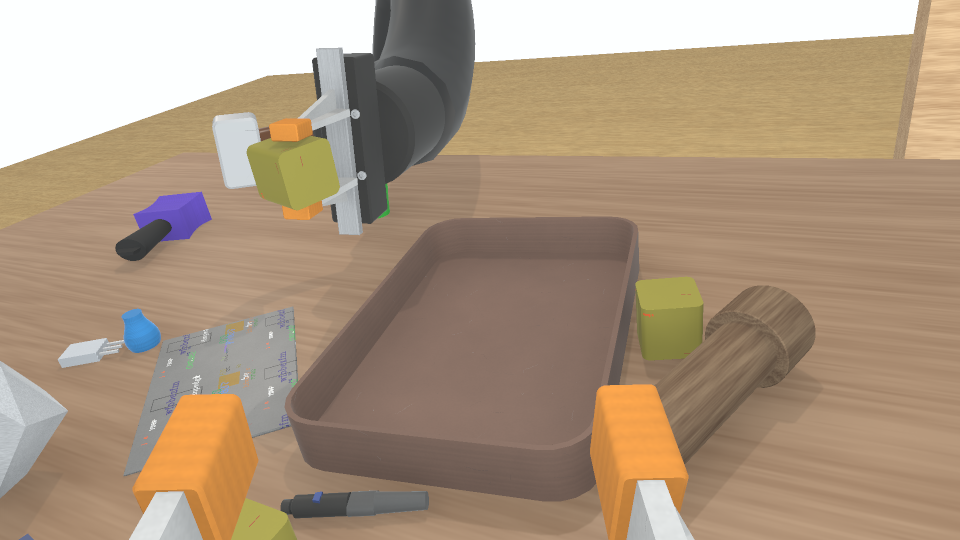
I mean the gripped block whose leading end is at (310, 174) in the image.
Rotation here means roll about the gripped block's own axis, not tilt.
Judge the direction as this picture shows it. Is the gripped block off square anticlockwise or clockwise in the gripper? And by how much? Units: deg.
Anticlockwise, 8°
